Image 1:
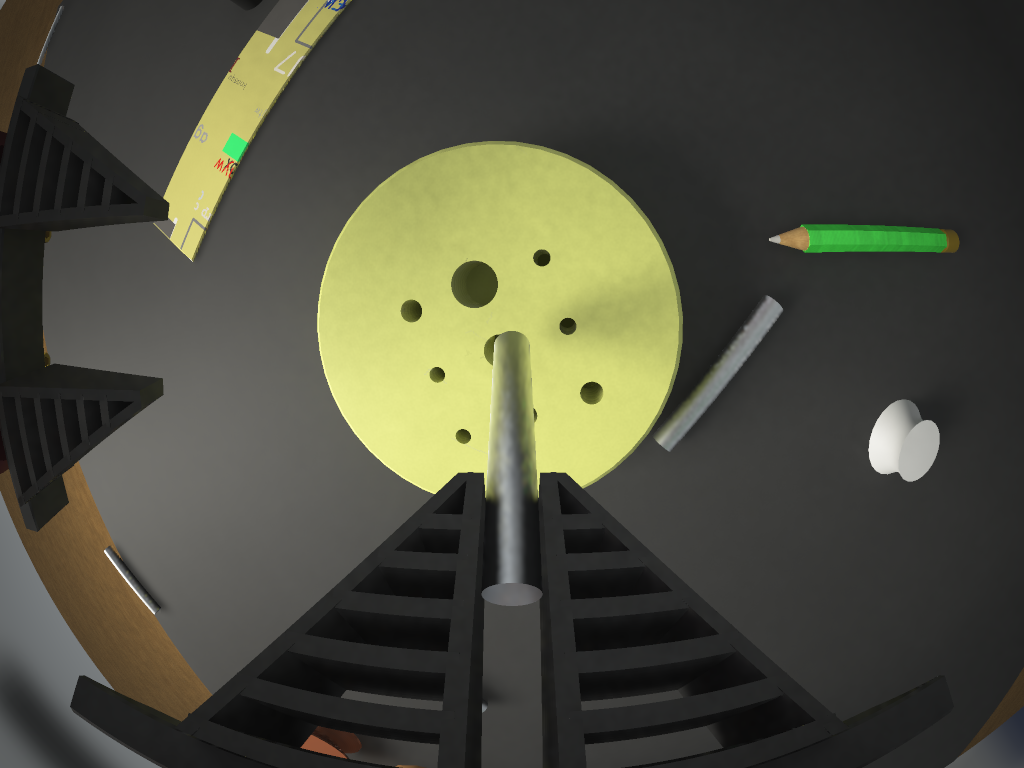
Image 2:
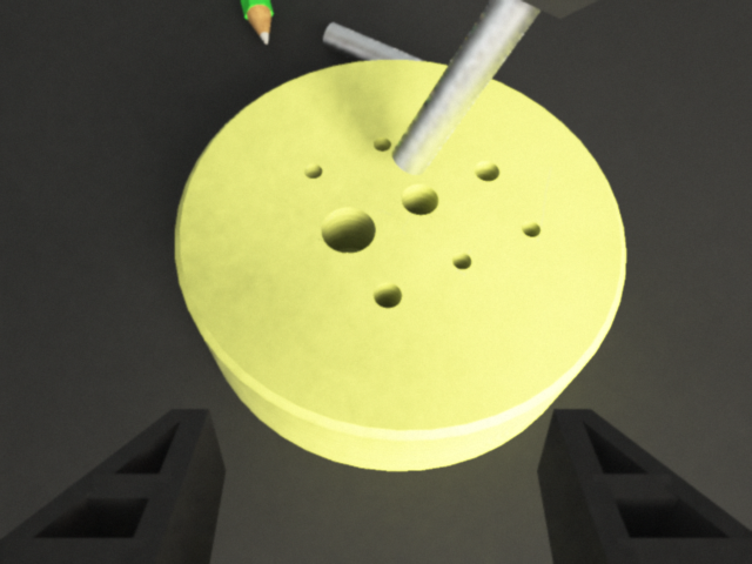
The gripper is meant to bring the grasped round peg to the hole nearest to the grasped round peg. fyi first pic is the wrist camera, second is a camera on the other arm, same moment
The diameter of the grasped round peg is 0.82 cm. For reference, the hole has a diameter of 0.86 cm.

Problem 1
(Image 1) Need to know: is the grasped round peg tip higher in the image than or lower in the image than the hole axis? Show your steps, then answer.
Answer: Tip at x=512, y=345, hole at x=500, y=351
Gap along the axis ≈ 9.0 mm
Pushed straight in, it lands at x=516, y=340
Its miss has a component of 10.6 px up in the image
Scale that way ≈ 3.93 px/mm
Offset = 10.6 / 3.93 = 2.7 mm
=> Higher
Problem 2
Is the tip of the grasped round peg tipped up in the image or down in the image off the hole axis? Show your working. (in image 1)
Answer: Tip at x=512, y=345
50 mm back along its center line: x=512, y=539
If it were straight, that would be at x=462, y=407
The difference has a component of 146.3 px down in the image
At about 6.78 px/mm, that's 146.3 / 6.78 = 21.6 mm
Its tail end leans asin(21.6 / 50) = 26° that way, so its tip points up in the image
=> Up
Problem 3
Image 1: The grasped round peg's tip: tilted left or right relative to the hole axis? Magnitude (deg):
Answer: Left, 6°
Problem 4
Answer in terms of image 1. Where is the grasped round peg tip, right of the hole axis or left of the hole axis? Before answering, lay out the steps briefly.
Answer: Tip at x=512, y=345, hole at x=500, y=351
Gap along the axis ≈ 9.0 mm
Pushed straight in, it lands at x=516, y=340
Its miss has a component of 15.8 px right
Scale that way ≈ 3.94 px/mm
Offset = 15.8 / 3.94 = 4.0 mm
=> Right
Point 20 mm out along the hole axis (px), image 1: x=486, y=366
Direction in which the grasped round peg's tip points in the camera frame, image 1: [0.00, -0.63, 0.78]
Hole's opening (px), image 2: x=420, y=199
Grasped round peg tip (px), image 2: x=408, y=160
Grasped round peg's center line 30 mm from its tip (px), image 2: x=486, y=46
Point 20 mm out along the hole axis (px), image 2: x=428, y=139
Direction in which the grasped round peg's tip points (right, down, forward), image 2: [-0.45, 0.56, 0.70]
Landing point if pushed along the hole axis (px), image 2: x=405, y=186
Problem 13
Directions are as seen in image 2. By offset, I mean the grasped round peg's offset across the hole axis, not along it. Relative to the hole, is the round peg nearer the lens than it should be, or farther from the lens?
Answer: Farther
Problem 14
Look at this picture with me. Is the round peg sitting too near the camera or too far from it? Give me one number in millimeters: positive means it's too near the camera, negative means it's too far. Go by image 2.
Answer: -3.2 mm
